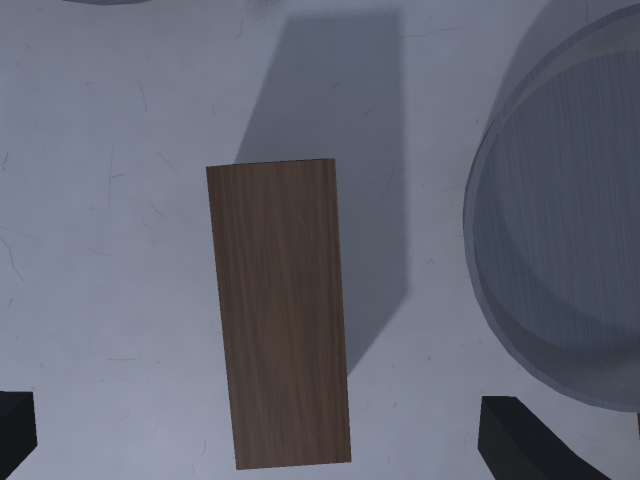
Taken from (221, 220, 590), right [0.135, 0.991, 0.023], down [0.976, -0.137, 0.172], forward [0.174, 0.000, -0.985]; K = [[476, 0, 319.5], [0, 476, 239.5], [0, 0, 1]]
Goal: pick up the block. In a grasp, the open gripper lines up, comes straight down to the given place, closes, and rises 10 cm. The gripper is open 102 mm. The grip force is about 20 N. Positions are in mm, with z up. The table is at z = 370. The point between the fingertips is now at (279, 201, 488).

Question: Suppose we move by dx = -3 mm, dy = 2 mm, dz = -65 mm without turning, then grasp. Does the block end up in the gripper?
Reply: Yes.

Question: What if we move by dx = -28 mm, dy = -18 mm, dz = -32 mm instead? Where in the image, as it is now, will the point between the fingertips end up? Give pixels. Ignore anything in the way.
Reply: (194, 279)

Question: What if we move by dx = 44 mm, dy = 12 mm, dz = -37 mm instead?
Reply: (330, 476)

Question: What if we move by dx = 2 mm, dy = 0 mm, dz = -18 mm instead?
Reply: (269, 393)

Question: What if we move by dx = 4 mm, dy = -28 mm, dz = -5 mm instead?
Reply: (150, 439)
